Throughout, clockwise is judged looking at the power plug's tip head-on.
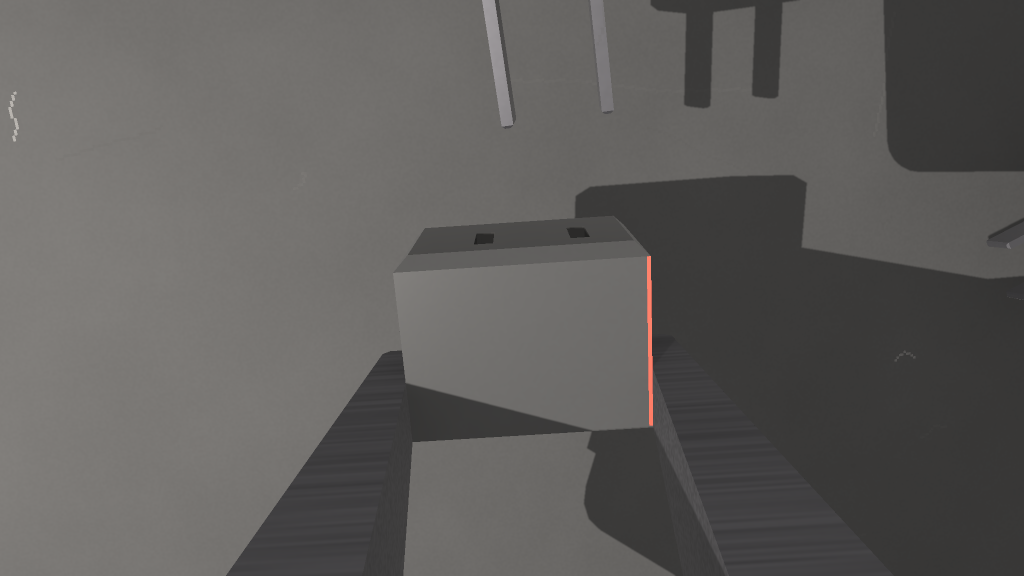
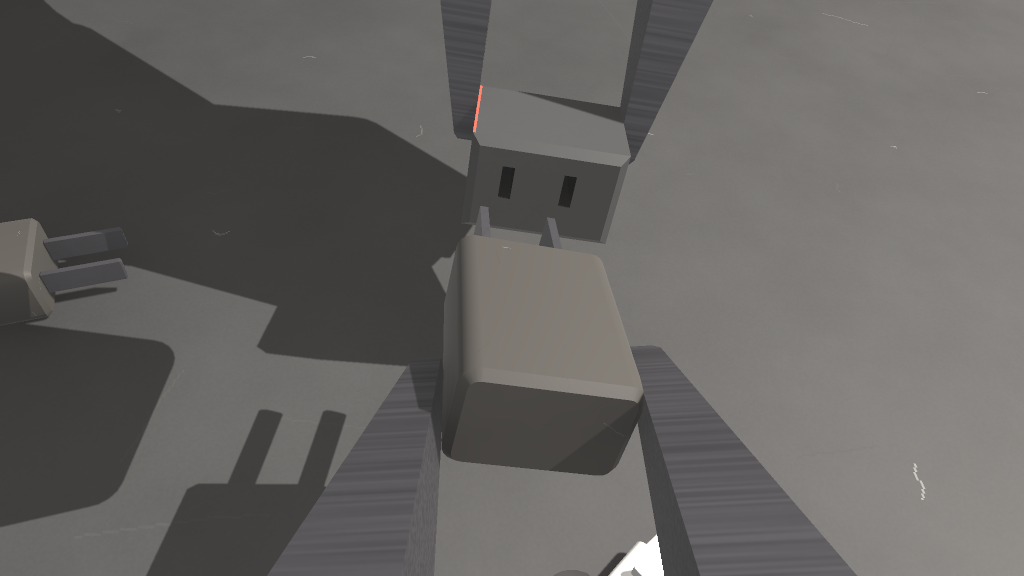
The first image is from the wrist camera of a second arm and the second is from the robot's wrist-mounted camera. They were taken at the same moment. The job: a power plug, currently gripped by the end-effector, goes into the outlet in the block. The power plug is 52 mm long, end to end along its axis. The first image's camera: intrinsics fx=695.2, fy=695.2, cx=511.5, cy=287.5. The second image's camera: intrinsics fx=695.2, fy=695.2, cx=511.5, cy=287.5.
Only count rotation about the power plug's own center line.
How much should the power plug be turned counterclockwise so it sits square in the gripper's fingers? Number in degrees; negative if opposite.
-17

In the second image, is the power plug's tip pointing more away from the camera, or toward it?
Away

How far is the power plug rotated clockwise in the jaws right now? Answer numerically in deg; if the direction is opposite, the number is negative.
-17
